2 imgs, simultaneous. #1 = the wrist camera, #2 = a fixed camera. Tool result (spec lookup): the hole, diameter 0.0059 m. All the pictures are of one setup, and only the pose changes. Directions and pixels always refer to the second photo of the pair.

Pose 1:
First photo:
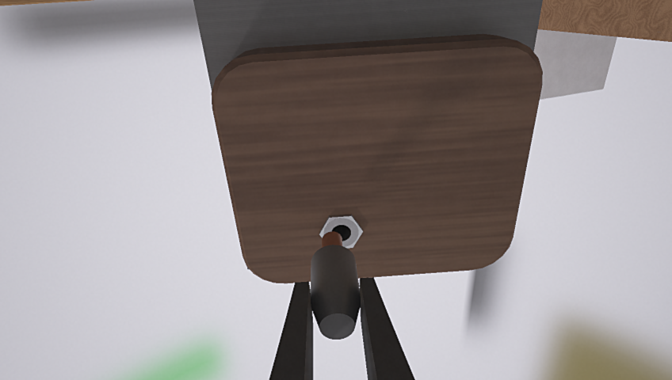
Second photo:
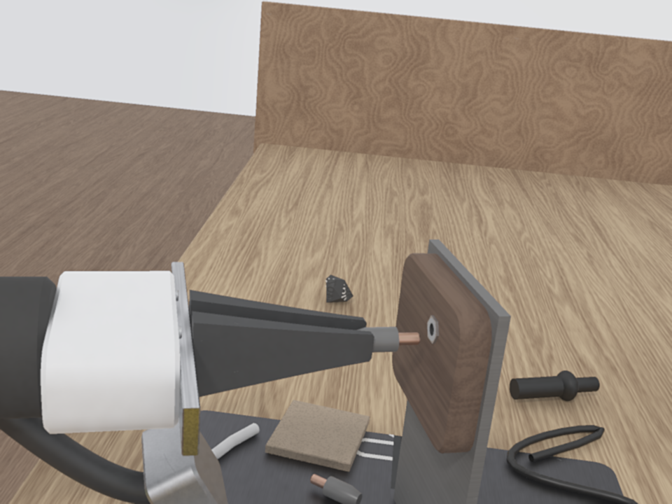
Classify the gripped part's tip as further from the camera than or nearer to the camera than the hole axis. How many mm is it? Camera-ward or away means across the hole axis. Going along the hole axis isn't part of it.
1.2 mm nearer

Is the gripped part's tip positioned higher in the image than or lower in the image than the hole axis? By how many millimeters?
3.9 mm lower

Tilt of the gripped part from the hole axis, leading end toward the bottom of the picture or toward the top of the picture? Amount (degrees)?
0°
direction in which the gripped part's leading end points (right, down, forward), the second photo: [0.97, 0.00, 0.23]

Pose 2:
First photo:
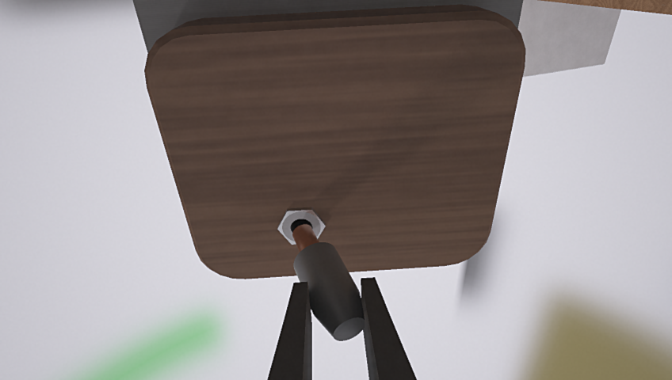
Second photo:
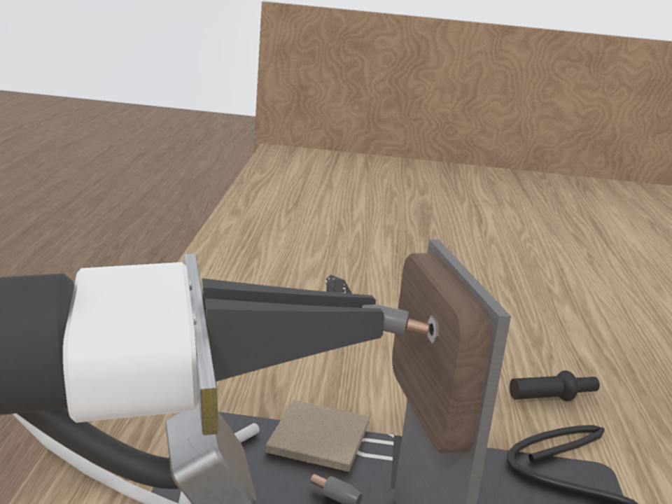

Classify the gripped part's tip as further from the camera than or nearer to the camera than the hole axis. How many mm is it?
0.1 mm nearer

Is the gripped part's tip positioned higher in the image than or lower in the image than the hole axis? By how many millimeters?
0.1 mm higher

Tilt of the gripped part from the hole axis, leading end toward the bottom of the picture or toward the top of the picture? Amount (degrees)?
14° down
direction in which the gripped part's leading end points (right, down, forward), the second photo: [0.97, 0.23, -0.04]

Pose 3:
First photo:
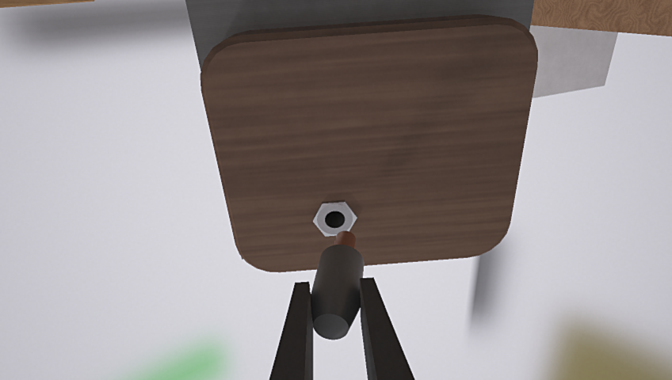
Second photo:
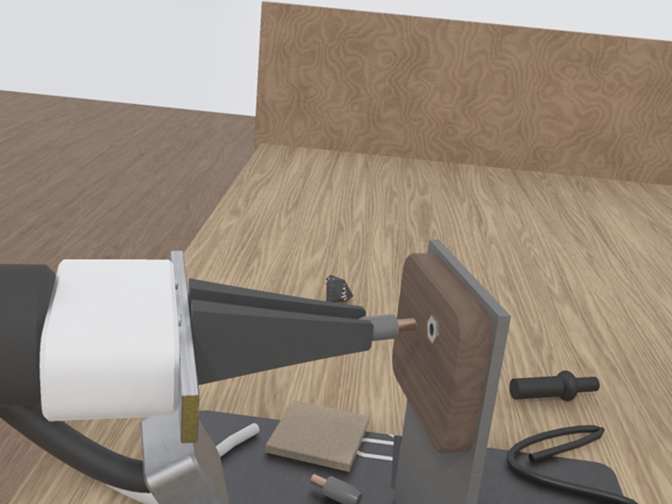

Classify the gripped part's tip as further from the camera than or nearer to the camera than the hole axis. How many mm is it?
1.6 mm further

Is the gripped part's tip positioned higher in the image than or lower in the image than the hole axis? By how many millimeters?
2.5 mm higher

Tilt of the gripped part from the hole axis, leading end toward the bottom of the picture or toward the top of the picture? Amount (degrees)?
4° up
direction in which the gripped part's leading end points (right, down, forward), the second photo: [0.92, -0.06, 0.38]

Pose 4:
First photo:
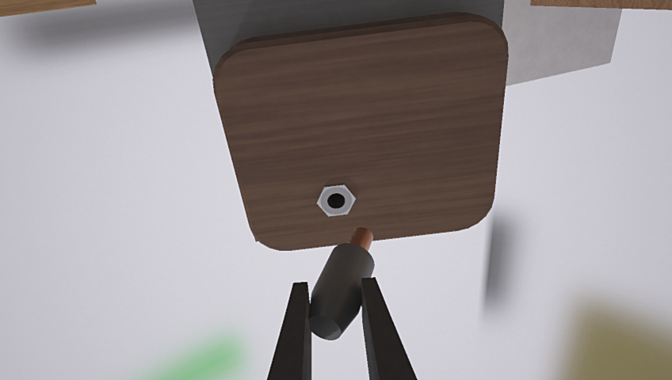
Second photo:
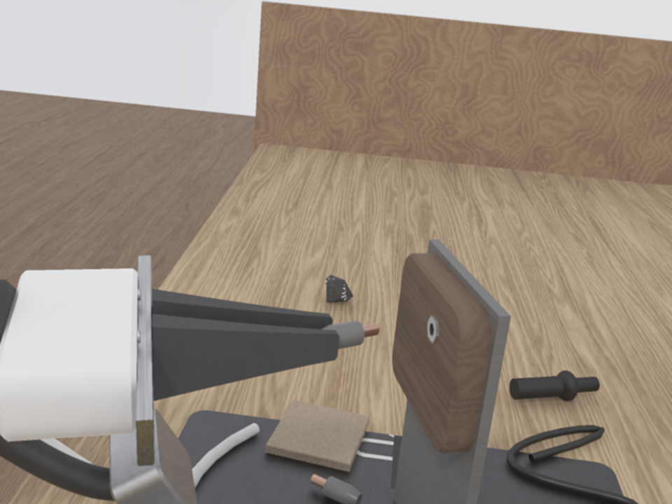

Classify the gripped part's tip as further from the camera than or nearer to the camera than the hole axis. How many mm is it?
7.1 mm further

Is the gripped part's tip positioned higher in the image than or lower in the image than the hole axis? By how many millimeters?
0.6 mm higher

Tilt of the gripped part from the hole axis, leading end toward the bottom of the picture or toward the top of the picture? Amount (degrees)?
8° up
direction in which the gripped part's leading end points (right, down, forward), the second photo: [0.82, -0.10, 0.56]
